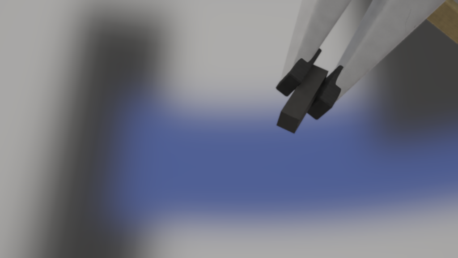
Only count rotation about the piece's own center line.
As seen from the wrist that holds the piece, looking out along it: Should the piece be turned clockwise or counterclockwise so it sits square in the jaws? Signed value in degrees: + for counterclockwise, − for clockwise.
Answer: 18.9
